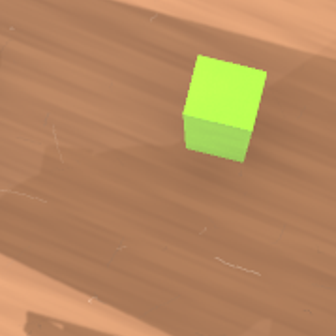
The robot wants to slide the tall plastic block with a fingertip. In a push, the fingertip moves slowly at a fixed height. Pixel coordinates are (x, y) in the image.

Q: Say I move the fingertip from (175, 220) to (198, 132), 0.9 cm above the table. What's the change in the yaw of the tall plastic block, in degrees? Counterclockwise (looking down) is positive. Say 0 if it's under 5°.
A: -37
